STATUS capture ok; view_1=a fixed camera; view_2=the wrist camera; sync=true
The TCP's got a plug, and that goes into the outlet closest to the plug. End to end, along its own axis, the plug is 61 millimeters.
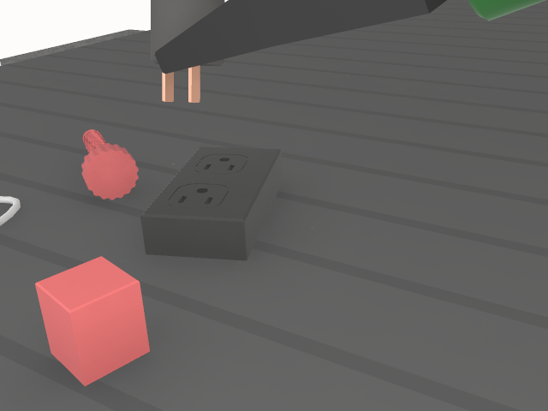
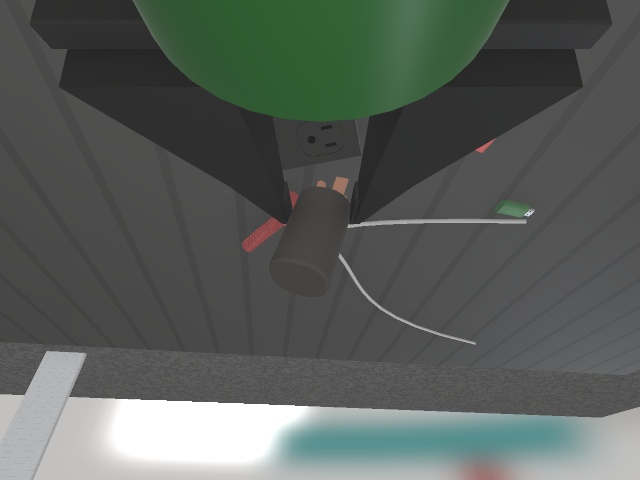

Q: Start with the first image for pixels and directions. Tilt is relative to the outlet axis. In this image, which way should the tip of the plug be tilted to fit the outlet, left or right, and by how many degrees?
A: Right, 6 degrees
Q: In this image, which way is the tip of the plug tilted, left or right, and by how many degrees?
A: Left, 6 degrees
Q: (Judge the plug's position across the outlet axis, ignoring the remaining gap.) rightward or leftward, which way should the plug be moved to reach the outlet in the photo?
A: rightward
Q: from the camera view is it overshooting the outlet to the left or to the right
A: to the left
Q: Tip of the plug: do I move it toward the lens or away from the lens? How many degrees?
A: Away from the lens, 14°
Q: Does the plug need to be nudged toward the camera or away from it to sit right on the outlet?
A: Away from it
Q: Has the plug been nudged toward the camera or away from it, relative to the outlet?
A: Toward it
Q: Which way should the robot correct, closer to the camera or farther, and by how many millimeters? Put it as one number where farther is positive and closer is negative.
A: +7 mm
